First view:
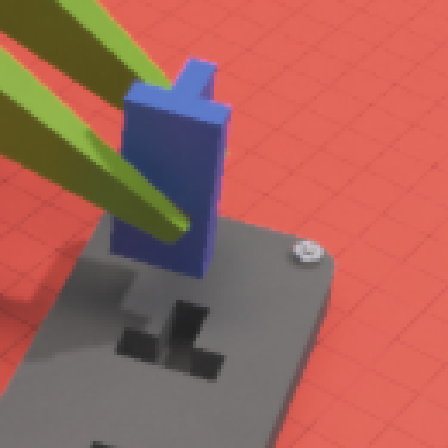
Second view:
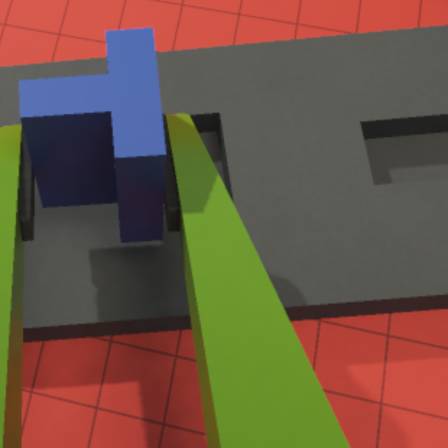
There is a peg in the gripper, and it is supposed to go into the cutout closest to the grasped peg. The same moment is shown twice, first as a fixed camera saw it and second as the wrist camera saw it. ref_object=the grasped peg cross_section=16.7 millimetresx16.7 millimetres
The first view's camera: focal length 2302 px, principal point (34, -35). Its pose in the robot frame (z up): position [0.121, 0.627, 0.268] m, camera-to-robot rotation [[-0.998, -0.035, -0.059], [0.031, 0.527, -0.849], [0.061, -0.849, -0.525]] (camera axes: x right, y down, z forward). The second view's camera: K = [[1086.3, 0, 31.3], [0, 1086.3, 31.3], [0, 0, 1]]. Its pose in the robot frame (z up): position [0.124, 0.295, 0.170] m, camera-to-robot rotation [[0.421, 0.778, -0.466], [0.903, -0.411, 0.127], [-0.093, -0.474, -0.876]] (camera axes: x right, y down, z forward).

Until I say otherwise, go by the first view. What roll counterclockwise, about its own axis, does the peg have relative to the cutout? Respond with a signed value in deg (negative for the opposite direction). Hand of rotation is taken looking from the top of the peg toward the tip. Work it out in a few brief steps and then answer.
Across its tip, its midline runs from (125, 225) to (216, 251)
Matched to the cutout, that would run from (124, 226) to (216, 251)
So it's rolled about 1° clockwise
Answer: -1
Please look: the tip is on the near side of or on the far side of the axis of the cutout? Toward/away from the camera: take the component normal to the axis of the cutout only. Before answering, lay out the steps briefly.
The first view: tip at (170, 238), cutout at (178, 334)
The second view: tip at (99, 188), cutout at (169, 170)
Let g be the gap along the axis, d the offset away from the first view's camera, and s the offset to the right in the first view
s ≈ -3.4 mm
In the first view it looks 16.1 mm out along the axis: 0.76 g + 0.65 d = 16.1
In the second view it looks -10.0 mm across the axis (right is positive): -0.93 d - 0.38 s = -10.0
Solving: g = 10.8 mm, d = 12.1 mm
Answer: far side
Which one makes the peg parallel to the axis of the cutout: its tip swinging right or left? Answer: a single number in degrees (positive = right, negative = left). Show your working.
Tip at (170, 238)
30 mm back along its center line: (187, 96)
If it were straight, that would be at (187, 96)
The difference has a component of 0.0 px left
At about 6.03 px/mm, that's 0.0 / 6.03 = 0.0 mm
Its top leans asin(0.0 / 30) = 0° that way
Answer: 0
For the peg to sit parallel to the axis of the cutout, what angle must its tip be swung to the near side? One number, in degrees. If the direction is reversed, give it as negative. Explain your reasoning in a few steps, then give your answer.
If it were straight, the peg would be seen about 52° from end-on
It's seen about 52° from end-on
Its top leans 52 - 52 = 0°
Answer: 0
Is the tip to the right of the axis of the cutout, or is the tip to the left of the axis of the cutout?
left
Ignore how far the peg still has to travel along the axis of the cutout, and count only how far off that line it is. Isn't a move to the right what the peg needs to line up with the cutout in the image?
Yes
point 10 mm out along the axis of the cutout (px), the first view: (184, 289)
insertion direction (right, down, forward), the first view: [-0.06, 0.85, 0.52]
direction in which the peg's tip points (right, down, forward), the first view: [-0.06, 0.85, 0.52]
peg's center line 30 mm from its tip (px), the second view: (90, 101)
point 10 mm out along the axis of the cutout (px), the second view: (171, 145)
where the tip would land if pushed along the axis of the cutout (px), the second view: (102, 212)
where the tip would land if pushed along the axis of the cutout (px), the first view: (164, 287)
